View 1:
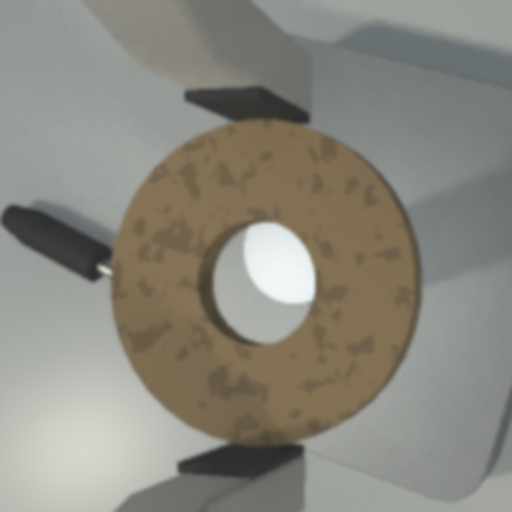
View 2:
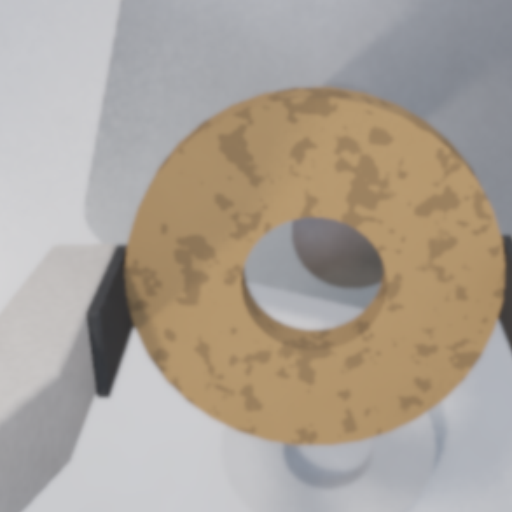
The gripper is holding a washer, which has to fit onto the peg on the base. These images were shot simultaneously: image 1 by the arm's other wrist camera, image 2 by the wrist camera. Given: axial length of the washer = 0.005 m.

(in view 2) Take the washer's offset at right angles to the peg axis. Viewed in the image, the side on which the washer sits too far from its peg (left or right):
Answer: Left
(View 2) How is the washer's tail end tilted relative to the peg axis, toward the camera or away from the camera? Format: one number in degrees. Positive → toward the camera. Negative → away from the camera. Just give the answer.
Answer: 0
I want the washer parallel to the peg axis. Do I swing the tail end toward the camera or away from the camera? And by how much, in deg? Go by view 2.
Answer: 0°
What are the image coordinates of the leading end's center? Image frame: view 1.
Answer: (269, 283)
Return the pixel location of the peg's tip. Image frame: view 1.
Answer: (294, 248)
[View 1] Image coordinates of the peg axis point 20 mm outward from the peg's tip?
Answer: (238, 241)
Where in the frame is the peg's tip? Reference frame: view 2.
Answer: (353, 231)
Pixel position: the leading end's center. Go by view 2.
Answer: (313, 267)
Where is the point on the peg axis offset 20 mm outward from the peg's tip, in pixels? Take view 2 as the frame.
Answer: (362, 303)
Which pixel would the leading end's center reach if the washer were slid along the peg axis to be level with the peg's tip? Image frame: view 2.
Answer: (313, 234)
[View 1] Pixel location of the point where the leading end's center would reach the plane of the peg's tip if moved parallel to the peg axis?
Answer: (295, 283)
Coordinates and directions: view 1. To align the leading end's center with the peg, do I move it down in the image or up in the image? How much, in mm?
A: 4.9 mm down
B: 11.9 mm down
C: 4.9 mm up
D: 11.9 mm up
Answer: C
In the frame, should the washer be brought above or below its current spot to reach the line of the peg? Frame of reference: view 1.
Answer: Above
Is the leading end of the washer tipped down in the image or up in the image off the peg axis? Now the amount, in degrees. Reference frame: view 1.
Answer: 0°
